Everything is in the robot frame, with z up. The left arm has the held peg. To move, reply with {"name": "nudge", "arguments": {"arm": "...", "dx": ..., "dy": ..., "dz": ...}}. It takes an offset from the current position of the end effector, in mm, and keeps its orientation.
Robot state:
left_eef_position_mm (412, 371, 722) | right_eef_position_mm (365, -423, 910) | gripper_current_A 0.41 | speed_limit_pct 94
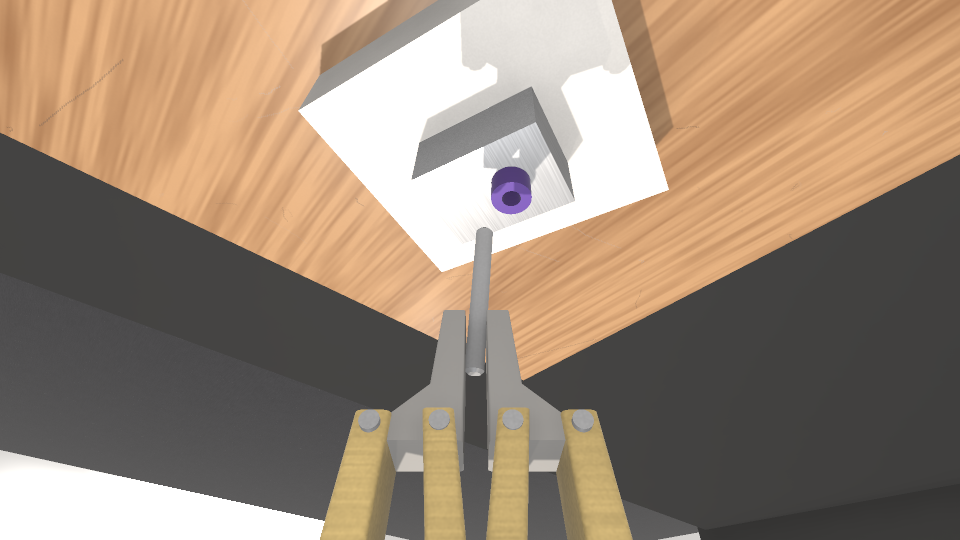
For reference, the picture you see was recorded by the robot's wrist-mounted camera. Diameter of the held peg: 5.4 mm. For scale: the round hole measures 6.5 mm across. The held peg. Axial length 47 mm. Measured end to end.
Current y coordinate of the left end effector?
371 mm
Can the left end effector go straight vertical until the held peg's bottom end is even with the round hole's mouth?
{"name": "nudge", "arguments": {"arm": "left", "dx": 0, "dy": 0, "dz": -15}}
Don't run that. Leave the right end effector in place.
{"name": "nudge", "arguments": {"arm": "right", "dx": 0, "dy": 0, "dz": 0}}
